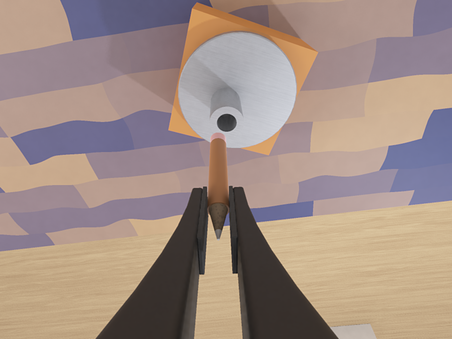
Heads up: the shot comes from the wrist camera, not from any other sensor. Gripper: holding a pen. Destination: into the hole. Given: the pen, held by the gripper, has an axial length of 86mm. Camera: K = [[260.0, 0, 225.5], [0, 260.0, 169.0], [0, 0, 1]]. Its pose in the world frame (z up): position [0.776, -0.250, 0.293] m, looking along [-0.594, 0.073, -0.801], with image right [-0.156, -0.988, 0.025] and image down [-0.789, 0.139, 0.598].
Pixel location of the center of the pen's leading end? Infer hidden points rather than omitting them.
(218, 138)
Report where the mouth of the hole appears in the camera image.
(226, 123)
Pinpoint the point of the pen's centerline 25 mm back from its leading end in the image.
(218, 159)
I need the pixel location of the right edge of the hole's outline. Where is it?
(236, 122)
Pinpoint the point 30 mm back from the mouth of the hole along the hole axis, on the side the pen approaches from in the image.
(227, 142)
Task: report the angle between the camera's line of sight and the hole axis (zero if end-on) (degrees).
27
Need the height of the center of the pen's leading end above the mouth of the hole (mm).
28.7
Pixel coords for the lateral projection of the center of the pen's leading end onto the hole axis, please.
(227, 141)
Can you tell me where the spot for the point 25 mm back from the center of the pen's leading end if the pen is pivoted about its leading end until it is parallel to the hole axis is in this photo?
(218, 159)
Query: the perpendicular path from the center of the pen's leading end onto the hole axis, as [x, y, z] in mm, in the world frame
[-3.6, -6.2, 0.0]
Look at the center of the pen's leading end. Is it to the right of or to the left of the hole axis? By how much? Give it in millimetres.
6.7 mm left
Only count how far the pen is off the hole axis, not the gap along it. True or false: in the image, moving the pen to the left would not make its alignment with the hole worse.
False
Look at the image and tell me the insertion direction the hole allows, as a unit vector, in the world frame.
[0.00, 0.00, -1.00]
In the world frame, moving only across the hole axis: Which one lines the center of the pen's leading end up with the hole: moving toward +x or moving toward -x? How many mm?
3.6 mm -x
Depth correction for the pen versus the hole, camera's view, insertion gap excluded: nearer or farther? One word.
farther
